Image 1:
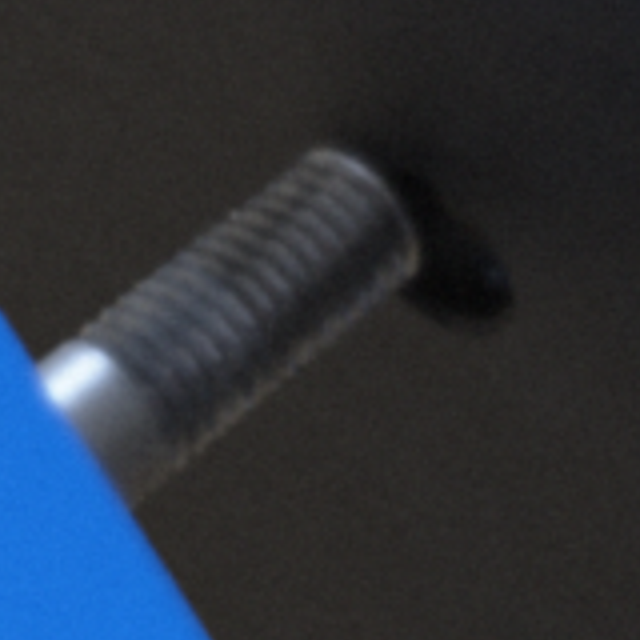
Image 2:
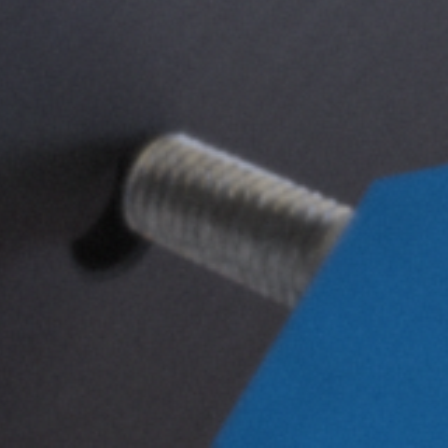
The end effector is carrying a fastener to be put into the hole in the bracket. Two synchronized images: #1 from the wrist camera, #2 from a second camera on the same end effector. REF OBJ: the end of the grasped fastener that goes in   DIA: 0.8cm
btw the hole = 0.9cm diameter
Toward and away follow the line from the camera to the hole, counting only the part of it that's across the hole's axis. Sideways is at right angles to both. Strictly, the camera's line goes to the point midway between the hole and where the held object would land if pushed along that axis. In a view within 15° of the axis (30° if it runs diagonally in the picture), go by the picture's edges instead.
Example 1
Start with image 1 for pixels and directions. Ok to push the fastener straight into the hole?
No. Swing the fastener's back end 2.5° down in the image, pivoting on its tip. Move the fastener 3.6 mm down in the image and 1.3 mm closer to the camera. Then push it straight in.
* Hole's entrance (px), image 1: (428, 252)
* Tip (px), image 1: (363, 211)
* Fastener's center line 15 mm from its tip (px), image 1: (152, 381)
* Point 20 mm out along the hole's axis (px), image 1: (158, 501)
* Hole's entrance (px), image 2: (120, 218)
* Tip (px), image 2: (157, 182)
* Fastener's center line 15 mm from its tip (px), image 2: (311, 253)
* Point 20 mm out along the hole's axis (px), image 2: (323, 335)
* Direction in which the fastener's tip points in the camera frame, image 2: [-0.78, -0.21, 0.59]
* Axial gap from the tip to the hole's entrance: 0.3 mm
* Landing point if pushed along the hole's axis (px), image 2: (154, 180)
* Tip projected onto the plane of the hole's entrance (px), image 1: (367, 207)
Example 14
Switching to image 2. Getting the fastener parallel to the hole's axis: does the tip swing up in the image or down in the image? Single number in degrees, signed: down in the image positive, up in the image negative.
-3.0
